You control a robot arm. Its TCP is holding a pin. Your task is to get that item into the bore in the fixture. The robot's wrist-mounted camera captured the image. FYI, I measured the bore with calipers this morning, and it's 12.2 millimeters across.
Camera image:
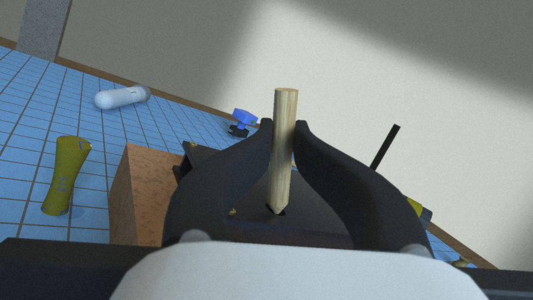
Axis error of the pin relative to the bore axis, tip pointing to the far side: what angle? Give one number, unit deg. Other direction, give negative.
10

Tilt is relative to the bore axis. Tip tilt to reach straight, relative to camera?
10° toward the camera.

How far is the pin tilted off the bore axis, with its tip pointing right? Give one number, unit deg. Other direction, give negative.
19

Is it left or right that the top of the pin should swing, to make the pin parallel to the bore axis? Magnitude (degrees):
Right, 19 deg
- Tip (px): (276, 212)
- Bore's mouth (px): (275, 209)
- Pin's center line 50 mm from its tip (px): (284, 119)
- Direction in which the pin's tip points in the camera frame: [-0.06, 0.94, 0.34]
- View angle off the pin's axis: 59 deg
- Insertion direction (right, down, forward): [-0.42, 0.88, 0.24]
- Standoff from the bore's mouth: 0.0007 m
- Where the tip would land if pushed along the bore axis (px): (276, 213)
